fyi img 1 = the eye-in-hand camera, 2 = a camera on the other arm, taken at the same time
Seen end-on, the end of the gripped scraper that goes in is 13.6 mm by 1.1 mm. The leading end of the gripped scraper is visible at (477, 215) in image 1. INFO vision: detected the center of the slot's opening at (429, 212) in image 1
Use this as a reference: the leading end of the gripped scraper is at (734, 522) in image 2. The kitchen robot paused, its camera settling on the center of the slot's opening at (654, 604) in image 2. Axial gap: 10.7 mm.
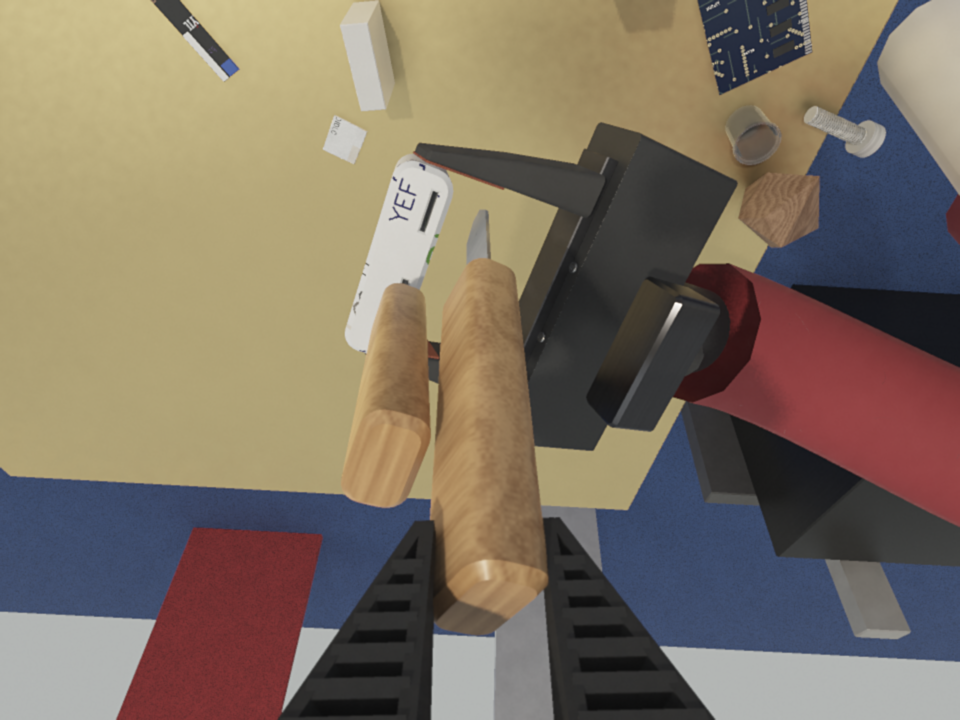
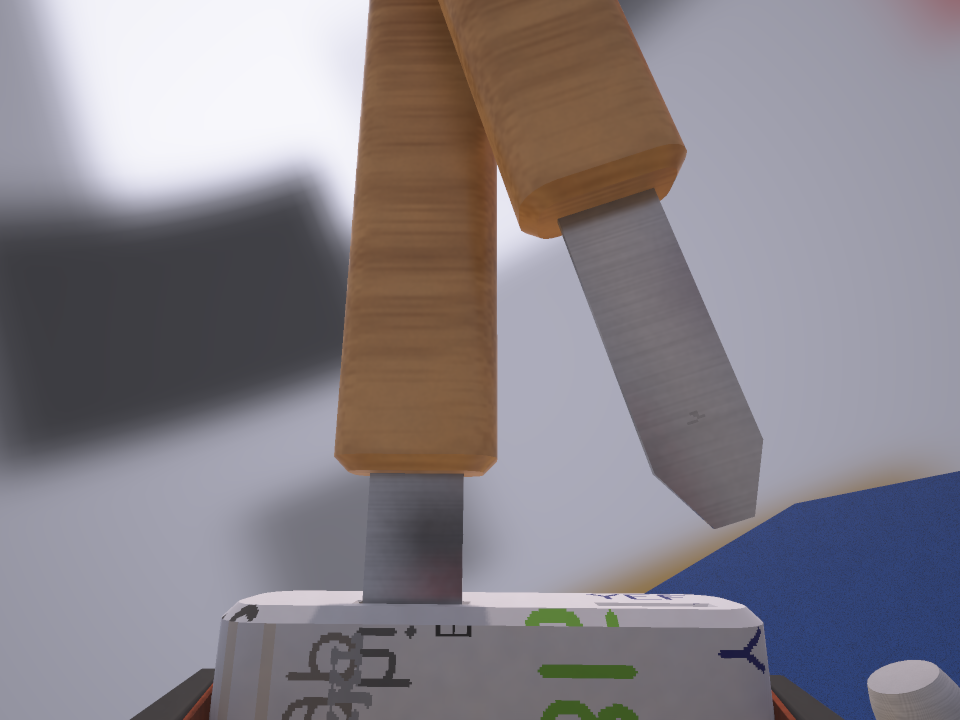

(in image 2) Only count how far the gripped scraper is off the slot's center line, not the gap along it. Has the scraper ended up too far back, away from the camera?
No

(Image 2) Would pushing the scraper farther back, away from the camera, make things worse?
No

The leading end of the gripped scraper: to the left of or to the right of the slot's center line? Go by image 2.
right

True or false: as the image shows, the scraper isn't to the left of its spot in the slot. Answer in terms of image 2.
True

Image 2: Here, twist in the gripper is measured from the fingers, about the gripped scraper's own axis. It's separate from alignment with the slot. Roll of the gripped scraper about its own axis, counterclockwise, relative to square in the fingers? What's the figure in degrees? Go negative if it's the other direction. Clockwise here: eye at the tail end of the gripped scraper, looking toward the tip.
-28

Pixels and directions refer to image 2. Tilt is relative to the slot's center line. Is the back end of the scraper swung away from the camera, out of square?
No

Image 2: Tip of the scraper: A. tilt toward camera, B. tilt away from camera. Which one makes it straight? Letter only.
A

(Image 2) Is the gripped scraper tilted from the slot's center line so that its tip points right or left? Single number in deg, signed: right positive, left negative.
16

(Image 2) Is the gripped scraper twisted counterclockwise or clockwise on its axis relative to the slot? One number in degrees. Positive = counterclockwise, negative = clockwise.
-4

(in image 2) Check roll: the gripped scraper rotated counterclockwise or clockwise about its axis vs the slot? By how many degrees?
4 degrees clockwise
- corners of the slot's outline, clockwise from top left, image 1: (432, 190), (438, 193), (425, 233), (419, 231)
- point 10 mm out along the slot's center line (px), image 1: (429, 217)
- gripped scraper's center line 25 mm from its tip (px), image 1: (477, 255)
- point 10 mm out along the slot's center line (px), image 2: (649, 528)
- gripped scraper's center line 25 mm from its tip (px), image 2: (655, 328)
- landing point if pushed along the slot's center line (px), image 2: (745, 622)
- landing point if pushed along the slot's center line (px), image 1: (474, 210)

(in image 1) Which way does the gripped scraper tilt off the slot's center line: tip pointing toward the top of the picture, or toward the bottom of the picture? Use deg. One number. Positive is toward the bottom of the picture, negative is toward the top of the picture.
-17

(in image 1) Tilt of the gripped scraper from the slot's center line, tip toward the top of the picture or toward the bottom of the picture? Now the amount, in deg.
17 degrees up
